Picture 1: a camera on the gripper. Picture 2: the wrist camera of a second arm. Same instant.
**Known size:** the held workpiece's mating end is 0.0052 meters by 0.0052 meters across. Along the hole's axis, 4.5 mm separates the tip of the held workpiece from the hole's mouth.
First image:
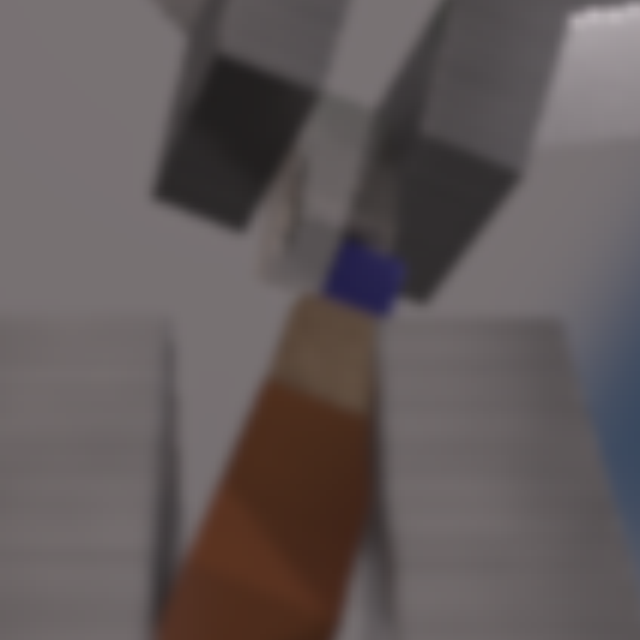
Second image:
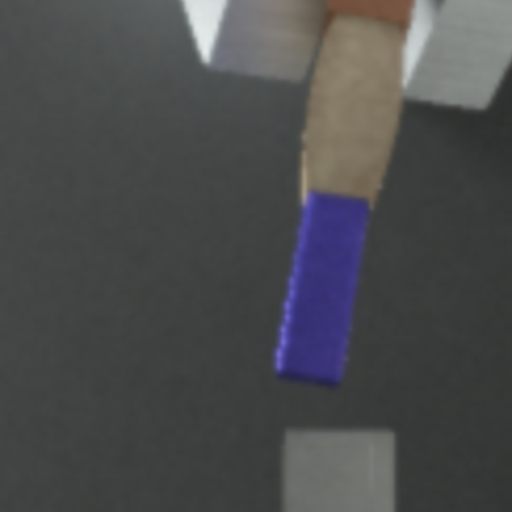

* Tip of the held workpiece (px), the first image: (362, 281)
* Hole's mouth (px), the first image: (324, 257)
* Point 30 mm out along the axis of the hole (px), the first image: (309, 486)
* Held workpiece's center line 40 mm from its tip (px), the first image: (276, 542)
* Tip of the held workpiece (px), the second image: (307, 379)
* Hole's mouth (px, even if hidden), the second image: (339, 439)
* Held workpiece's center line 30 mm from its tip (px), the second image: (364, 41)
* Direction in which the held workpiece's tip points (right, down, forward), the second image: [-0.15, 0.95, -0.27]
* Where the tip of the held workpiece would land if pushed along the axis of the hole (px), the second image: (306, 435)
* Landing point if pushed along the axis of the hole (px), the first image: (363, 254)
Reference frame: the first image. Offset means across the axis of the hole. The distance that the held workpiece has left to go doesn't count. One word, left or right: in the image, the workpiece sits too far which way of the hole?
right
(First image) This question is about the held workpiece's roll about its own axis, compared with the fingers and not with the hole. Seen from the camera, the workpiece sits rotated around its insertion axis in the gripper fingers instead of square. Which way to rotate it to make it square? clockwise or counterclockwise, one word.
counterclockwise
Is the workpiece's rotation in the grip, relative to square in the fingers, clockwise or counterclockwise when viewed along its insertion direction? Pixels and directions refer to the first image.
Clockwise
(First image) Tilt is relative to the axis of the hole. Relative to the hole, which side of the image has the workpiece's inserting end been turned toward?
Right
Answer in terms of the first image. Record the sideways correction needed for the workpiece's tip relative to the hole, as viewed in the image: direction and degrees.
Left, 6°
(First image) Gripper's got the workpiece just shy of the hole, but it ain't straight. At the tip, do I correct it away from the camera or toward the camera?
Toward
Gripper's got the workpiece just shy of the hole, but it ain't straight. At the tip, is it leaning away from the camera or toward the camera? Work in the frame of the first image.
Away
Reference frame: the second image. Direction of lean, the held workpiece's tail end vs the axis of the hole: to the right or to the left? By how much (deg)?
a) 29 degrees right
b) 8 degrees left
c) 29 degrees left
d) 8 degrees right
d
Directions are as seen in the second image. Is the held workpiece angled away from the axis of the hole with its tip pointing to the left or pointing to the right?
Left
